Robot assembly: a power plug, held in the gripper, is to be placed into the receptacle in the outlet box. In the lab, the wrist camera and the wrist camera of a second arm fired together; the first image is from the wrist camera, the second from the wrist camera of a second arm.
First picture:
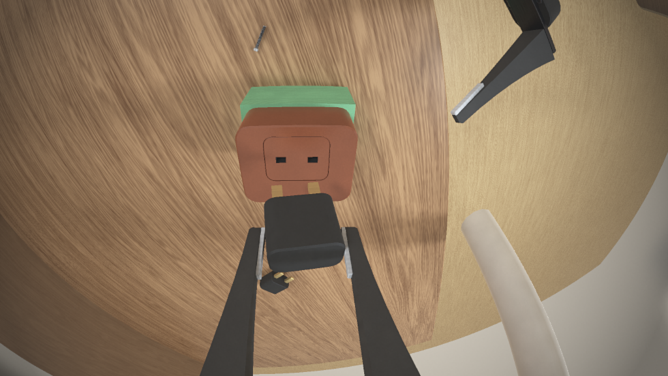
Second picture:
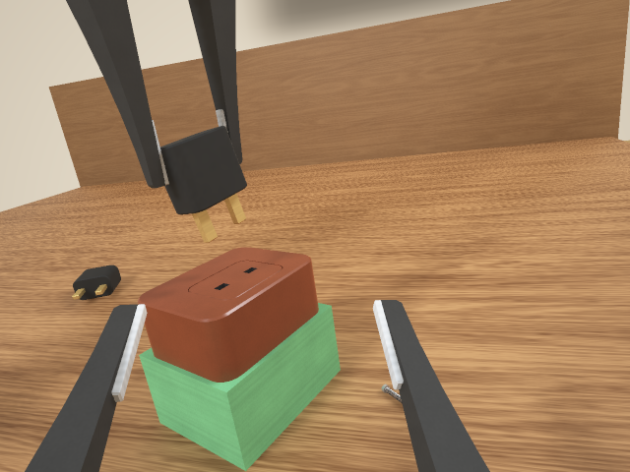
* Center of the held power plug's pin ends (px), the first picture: (294, 185)
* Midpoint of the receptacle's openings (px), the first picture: (296, 159)
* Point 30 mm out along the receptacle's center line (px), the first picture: (295, 187)
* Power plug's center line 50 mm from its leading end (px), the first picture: (306, 258)
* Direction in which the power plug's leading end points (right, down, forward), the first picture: [-0.21, -0.71, 0.68]
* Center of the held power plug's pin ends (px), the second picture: (226, 230)
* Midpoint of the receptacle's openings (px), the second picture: (236, 278)
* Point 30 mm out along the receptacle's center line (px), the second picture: (225, 226)
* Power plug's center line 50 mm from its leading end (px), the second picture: (189, 139)
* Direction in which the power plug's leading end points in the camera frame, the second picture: [0.30, 0.89, 0.34]
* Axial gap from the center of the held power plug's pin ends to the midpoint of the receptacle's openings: 27.3 mm
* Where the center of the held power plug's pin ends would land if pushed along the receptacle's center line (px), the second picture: (236, 277)
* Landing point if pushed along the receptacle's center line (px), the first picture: (295, 160)
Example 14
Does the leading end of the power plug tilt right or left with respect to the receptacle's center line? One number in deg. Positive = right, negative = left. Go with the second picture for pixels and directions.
10
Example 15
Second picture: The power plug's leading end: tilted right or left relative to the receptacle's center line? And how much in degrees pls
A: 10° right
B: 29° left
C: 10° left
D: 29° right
A
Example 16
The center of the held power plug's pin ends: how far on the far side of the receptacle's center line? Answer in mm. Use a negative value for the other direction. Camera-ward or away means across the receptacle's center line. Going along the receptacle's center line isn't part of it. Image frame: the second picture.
1.0
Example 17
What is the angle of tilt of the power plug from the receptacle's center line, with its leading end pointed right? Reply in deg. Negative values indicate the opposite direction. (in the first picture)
-8
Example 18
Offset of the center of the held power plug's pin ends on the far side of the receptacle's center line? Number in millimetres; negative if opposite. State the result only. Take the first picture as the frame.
0.9
